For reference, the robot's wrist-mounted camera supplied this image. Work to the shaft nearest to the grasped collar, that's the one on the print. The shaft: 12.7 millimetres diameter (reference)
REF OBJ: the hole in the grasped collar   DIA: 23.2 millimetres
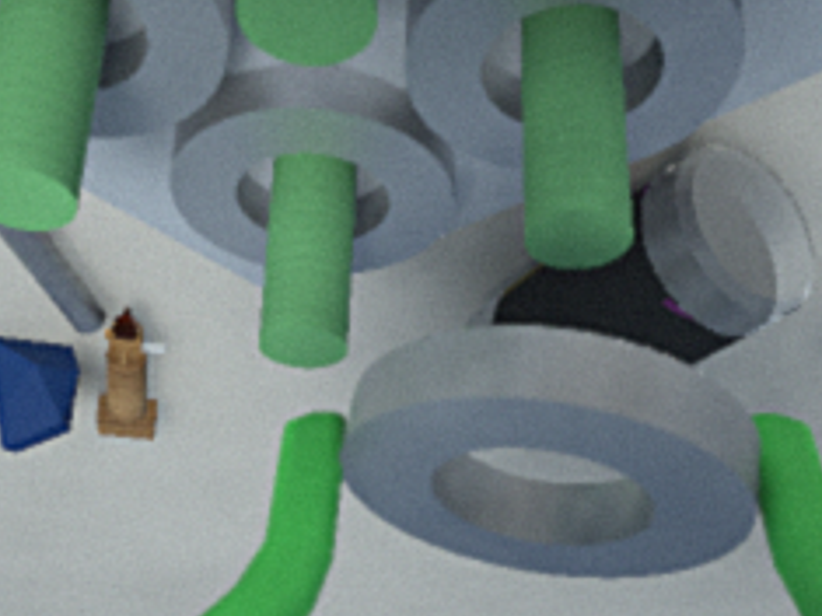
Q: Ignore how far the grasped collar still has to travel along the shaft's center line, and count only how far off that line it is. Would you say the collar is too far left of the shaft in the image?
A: Yes
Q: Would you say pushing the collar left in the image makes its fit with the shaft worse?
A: Yes
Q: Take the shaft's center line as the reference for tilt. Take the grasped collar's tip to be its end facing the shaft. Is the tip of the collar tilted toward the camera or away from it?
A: away
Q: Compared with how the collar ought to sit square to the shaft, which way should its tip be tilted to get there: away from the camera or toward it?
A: Toward it
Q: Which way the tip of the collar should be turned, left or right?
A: It should be turned to the left.
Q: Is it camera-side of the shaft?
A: Yes.
